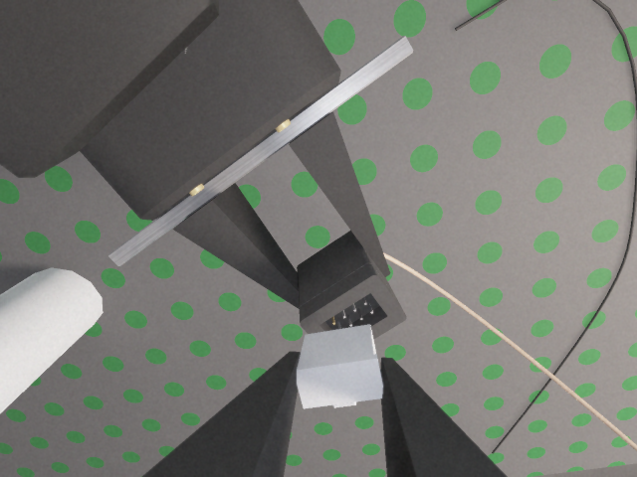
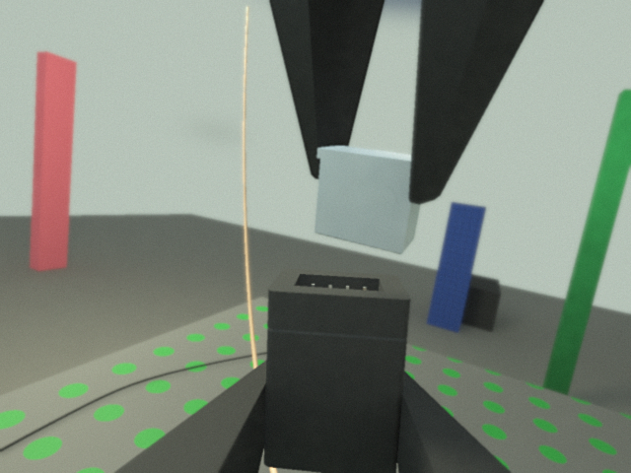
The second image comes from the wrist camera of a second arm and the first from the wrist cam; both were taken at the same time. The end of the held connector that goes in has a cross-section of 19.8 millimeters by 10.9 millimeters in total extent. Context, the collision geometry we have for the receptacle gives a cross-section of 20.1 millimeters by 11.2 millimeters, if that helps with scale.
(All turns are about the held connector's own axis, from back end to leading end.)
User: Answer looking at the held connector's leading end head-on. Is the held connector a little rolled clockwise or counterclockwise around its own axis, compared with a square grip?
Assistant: Clockwise
